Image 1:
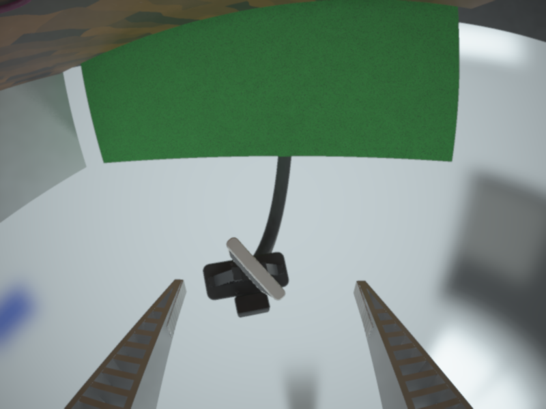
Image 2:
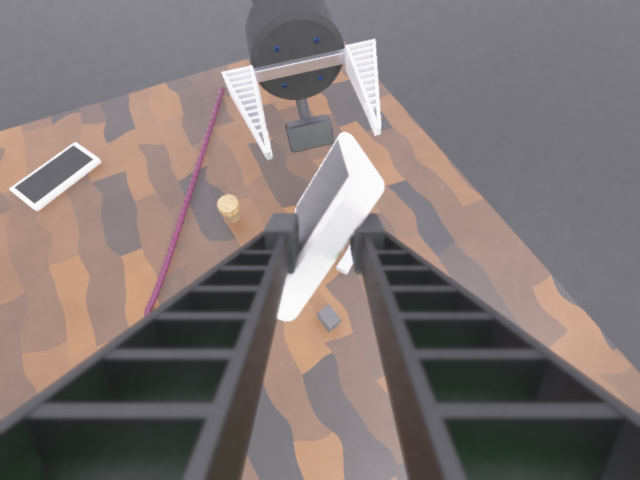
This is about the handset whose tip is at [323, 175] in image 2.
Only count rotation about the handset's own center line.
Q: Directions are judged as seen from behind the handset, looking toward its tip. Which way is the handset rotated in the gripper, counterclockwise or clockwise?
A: Clockwise
